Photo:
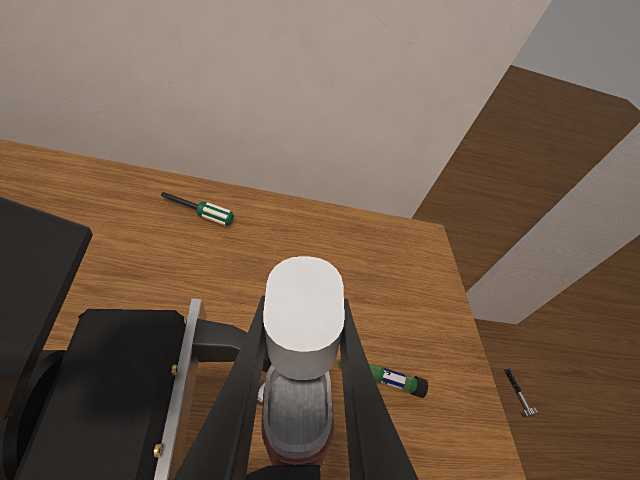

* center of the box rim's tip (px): (298, 398)
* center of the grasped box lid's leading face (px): (303, 333)
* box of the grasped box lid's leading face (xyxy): [268, 294, 337, 380]
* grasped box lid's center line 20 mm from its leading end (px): (304, 314)
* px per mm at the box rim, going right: 2.3
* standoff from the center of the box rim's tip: 0.0002 m
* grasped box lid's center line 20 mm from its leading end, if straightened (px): (304, 314)
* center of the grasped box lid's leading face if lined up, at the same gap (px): (298, 398)
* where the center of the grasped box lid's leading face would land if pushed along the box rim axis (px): (303, 333)
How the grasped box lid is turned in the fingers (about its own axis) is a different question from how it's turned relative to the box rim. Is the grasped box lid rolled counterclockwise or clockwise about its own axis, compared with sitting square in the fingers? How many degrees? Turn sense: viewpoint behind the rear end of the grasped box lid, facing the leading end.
0.0°
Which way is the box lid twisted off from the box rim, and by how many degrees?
Clockwise, 2.3°
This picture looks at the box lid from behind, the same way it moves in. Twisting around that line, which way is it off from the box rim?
Clockwise.
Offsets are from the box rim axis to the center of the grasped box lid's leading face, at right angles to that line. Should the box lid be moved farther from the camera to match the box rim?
No
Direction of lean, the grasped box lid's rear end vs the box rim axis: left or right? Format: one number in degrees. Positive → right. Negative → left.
0.0
